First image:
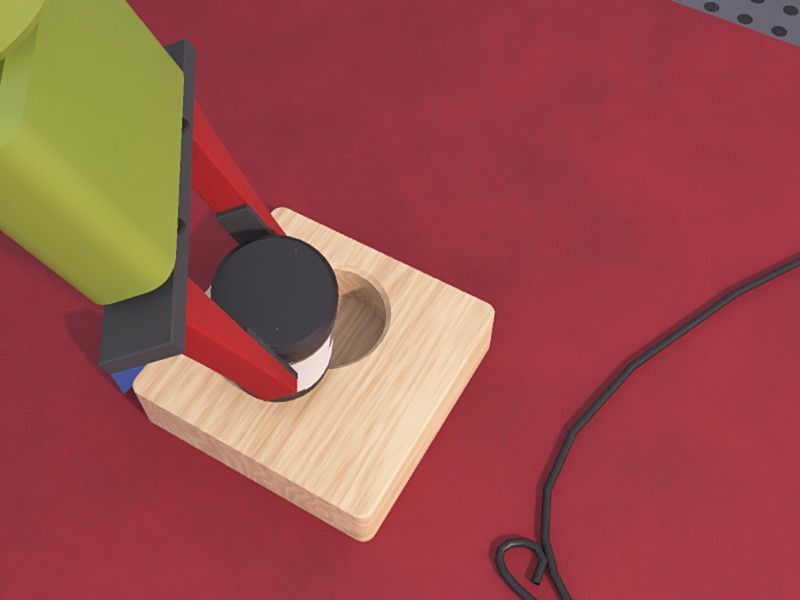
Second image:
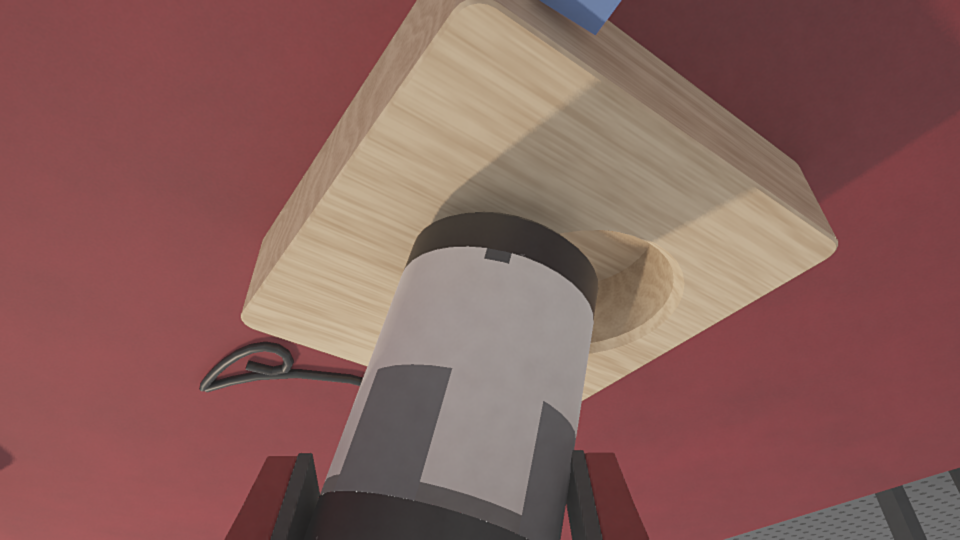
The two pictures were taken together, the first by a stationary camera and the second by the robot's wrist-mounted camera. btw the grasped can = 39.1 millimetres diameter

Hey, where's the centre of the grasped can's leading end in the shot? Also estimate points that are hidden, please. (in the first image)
(277, 351)

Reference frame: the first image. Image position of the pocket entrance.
(328, 313)

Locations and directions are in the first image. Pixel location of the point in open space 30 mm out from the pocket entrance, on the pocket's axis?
(322, 269)

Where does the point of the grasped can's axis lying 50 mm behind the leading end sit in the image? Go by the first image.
(275, 309)

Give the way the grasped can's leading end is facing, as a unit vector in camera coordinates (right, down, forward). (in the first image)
[-0.10, 0.32, 0.94]

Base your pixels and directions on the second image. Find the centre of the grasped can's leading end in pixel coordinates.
(505, 267)

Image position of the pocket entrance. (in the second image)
(579, 300)

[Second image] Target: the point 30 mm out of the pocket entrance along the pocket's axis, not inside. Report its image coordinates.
(595, 416)

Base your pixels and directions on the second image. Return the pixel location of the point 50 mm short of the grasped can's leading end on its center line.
(441, 511)

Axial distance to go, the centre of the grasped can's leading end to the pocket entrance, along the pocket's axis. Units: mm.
5.7 mm

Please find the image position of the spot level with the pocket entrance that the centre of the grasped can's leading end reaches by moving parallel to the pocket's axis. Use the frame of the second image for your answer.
(504, 247)

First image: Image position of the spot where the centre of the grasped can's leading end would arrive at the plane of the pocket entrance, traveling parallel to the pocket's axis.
(279, 359)

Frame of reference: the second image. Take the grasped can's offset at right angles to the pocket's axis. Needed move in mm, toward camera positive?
-21.6 mm

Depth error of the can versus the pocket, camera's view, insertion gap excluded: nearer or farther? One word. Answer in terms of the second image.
nearer

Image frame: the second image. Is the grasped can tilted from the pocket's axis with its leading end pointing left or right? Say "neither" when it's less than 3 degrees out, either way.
right

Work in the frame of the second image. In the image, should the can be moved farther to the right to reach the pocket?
Yes
